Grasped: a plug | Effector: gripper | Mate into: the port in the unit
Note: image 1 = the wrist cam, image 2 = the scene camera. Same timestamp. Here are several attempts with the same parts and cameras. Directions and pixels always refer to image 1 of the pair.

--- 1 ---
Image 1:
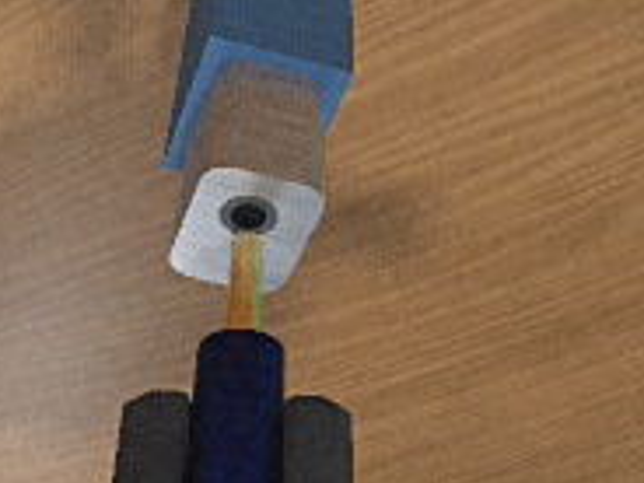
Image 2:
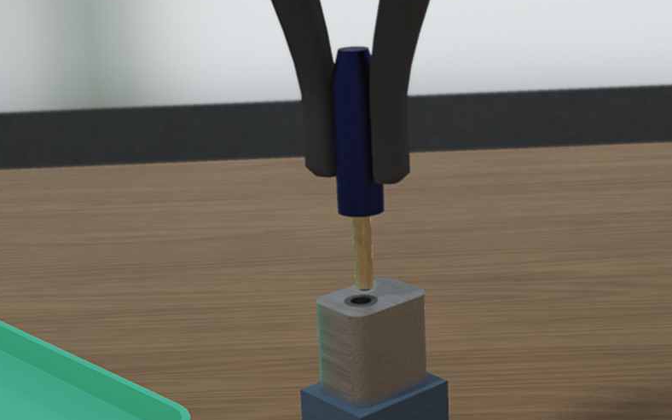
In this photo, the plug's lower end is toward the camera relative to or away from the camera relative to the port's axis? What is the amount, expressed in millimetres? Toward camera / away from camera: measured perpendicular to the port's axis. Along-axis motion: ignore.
away, 2 mm

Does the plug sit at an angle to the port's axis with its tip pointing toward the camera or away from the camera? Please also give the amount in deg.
toward, 1°

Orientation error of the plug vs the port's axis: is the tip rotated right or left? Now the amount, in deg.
left, 1°

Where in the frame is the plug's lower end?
[247, 238]

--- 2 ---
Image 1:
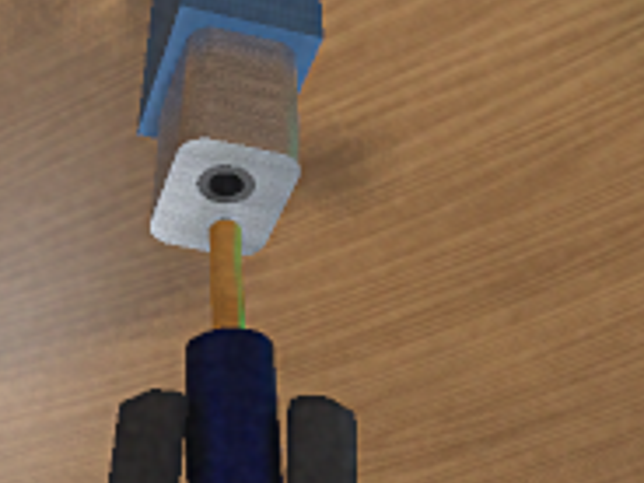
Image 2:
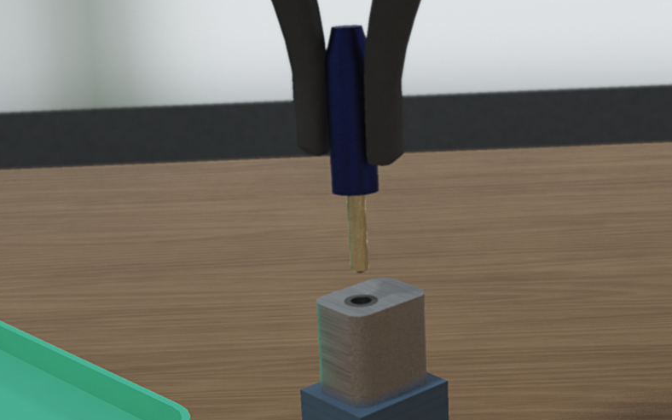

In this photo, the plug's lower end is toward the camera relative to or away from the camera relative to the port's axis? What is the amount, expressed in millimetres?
0 mm

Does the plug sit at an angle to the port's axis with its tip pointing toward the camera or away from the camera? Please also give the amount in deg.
toward, 4°

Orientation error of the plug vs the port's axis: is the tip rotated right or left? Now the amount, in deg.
left, 3°

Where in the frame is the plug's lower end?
[224, 225]
